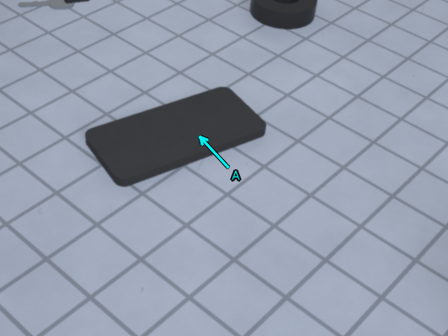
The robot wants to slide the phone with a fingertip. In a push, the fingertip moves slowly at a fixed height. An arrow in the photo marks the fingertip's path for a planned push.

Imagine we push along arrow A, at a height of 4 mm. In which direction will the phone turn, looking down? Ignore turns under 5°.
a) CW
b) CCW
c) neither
b
